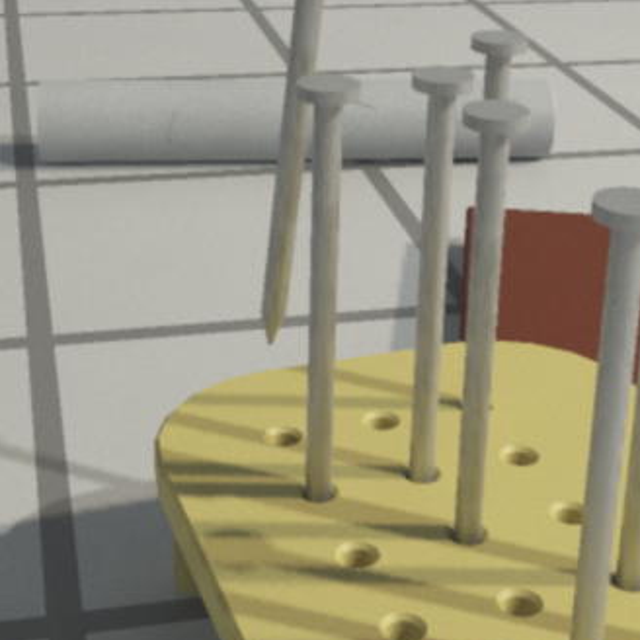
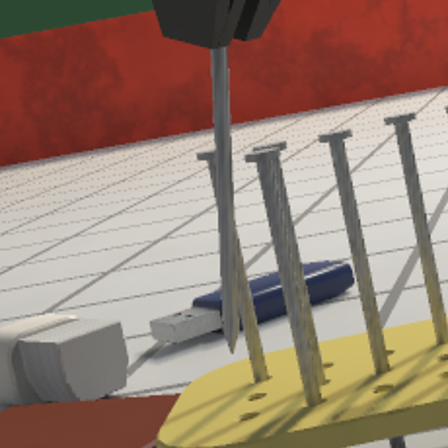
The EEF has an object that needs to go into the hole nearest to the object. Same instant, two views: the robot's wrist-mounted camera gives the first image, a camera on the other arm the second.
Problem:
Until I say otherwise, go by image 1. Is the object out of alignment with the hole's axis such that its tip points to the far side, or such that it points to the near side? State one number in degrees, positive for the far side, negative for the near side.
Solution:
8

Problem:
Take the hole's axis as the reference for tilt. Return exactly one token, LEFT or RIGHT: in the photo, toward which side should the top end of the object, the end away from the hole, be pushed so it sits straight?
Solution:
LEFT

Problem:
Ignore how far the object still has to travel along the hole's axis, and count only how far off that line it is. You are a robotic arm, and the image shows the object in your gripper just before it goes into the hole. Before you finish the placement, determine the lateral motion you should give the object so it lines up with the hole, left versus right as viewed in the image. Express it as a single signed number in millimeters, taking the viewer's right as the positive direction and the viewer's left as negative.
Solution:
+1.2 mm

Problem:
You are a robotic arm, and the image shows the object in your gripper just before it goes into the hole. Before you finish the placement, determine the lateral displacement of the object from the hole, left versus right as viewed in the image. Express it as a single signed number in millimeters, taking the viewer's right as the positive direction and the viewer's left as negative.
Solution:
-1.2 mm

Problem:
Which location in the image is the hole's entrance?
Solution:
(283, 436)

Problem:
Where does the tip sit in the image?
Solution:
(269, 344)

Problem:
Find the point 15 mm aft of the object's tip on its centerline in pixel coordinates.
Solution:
(288, 182)

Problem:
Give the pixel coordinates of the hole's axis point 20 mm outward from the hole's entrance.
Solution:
(287, 214)

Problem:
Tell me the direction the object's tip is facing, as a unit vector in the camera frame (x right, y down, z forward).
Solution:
[-0.12, 0.87, 0.47]

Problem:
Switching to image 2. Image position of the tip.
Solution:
(232, 353)

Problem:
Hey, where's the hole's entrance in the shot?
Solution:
(247, 416)

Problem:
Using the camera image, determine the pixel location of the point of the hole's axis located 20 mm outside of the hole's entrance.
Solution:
(214, 266)

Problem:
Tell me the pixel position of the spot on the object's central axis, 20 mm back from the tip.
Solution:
(225, 196)

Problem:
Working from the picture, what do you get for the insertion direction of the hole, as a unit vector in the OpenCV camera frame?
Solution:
[0.18, 0.98, 0.13]

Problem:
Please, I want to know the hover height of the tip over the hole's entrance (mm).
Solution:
8.8

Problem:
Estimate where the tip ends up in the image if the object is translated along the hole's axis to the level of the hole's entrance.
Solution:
(246, 419)

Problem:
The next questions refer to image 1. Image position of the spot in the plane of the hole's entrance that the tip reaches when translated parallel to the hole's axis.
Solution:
(268, 439)
